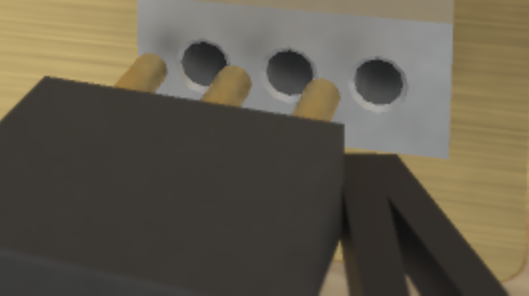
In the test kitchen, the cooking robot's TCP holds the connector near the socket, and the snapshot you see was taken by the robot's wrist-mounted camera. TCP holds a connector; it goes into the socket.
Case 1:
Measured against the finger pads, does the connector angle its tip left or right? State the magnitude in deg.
Right, 20°
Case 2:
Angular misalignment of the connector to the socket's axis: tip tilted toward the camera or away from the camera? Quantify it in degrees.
Toward, 3°
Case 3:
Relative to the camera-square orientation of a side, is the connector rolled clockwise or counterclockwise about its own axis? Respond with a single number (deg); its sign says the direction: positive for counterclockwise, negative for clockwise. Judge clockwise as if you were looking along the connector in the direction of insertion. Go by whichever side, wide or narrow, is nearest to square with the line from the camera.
+30
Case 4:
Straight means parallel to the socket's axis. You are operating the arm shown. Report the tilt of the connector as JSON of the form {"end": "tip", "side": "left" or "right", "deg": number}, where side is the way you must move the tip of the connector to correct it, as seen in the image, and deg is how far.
{"end": "tip", "side": "left", "deg": 5}
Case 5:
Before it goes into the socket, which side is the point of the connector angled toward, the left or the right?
It's angled toward the right.
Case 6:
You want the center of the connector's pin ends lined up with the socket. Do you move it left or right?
Right
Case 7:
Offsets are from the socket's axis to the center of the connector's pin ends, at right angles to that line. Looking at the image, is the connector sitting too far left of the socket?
Yes
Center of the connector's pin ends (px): [234, 81]
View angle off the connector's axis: 30°
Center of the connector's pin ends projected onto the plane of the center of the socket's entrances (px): [240, 68]
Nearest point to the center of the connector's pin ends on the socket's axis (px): [284, 89]
